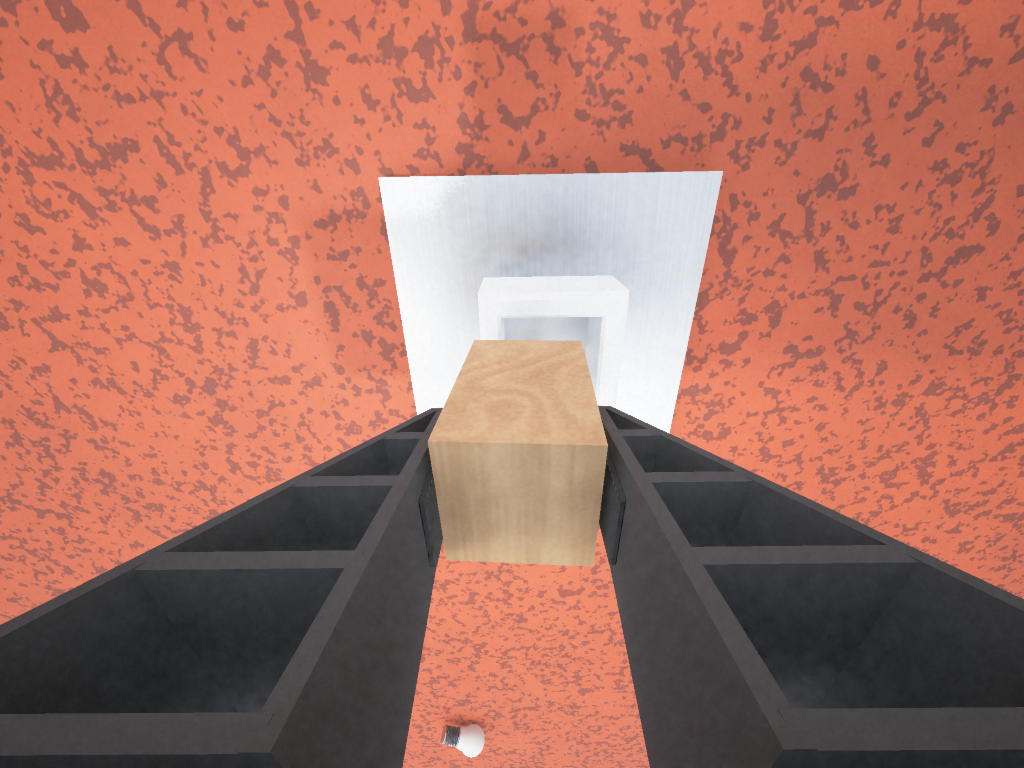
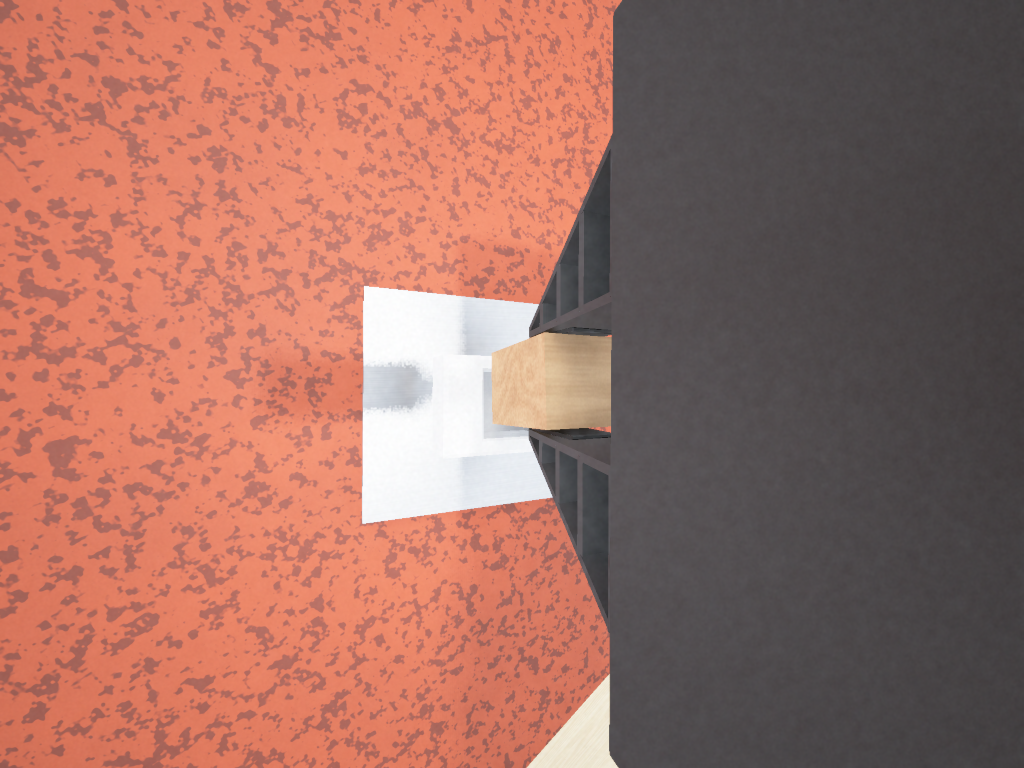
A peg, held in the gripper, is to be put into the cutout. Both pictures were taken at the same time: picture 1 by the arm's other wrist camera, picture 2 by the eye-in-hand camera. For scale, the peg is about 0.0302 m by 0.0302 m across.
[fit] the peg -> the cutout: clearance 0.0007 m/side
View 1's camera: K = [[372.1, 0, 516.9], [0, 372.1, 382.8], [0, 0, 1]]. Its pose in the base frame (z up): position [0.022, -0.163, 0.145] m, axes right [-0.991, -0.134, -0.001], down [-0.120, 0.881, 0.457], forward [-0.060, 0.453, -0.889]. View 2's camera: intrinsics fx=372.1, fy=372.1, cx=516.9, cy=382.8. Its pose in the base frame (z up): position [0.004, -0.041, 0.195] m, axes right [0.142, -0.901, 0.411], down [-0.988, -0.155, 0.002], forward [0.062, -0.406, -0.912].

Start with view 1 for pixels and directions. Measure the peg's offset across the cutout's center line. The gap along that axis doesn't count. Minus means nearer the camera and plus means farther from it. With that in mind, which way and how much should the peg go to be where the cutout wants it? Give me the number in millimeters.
-1 mm
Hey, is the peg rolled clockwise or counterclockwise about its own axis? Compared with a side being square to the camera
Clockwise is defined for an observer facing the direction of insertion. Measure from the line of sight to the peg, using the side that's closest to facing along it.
counterclockwise
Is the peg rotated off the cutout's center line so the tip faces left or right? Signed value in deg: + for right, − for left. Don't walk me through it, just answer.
4
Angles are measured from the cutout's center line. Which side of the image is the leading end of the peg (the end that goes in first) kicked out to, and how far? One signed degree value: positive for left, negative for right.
-4°
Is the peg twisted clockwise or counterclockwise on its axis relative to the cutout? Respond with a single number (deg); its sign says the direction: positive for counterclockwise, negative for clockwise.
0
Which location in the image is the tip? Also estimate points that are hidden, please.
x=527, y=387
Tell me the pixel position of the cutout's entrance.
x=550, y=365
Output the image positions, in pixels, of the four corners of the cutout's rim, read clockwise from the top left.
x=500, y=319, x=602, y=317, x=594, y=405, x=503, y=407
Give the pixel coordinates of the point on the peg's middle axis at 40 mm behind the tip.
x=520, y=479
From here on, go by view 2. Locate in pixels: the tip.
x=523, y=388
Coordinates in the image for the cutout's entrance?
x=515, y=404
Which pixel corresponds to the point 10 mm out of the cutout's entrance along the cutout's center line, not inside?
x=524, y=405
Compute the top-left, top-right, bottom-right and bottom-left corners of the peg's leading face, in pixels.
x=491, y=353, x=552, y=355, x=554, y=421, x=492, y=423
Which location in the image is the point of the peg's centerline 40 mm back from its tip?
x=572, y=382
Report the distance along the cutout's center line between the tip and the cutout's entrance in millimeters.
12 mm
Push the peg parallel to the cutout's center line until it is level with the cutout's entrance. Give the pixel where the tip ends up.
x=512, y=387
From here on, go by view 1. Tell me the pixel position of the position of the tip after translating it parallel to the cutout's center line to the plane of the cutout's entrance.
x=526, y=369
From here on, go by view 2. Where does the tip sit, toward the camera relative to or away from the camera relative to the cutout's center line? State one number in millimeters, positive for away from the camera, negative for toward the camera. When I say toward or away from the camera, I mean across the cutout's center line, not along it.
-2
